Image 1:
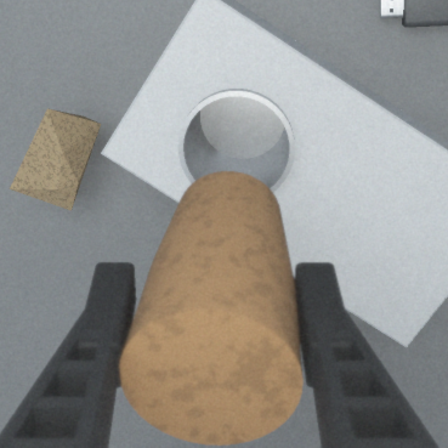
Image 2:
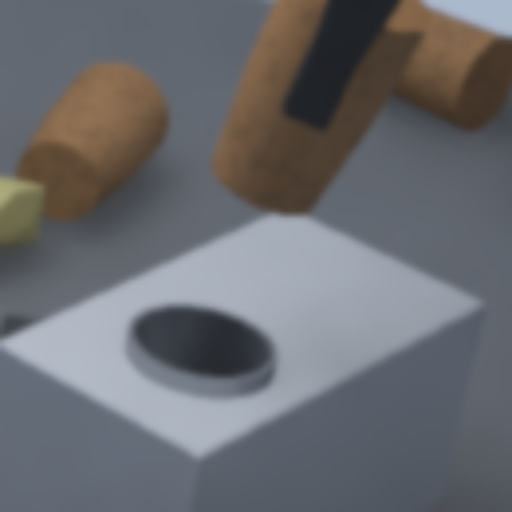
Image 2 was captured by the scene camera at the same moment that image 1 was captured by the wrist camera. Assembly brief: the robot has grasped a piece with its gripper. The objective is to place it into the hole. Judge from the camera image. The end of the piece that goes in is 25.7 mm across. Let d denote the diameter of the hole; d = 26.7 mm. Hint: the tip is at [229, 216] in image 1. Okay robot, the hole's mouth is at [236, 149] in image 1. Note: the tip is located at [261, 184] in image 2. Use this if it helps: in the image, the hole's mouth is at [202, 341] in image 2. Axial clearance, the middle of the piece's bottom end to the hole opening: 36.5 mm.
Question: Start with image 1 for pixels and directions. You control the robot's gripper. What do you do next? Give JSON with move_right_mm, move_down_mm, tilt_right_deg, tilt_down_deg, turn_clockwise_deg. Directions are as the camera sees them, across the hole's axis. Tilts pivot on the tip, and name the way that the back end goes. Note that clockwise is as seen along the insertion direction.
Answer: {"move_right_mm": -0.3, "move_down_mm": -5.7, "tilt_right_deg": 0, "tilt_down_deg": -15, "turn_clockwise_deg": 0}
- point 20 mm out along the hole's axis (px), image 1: [232, 168]
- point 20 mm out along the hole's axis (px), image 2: [218, 253]
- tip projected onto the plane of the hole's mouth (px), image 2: [231, 346]
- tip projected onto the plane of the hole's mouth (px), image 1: [237, 171]
